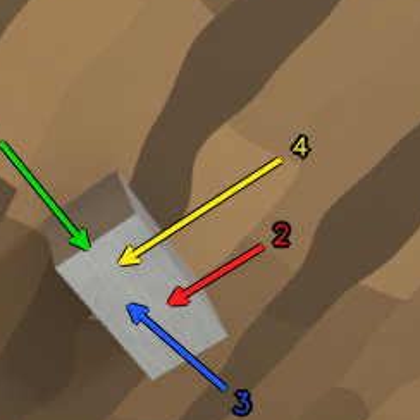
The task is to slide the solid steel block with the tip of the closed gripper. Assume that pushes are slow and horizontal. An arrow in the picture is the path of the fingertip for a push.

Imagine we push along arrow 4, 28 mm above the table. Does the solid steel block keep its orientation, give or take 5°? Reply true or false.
false
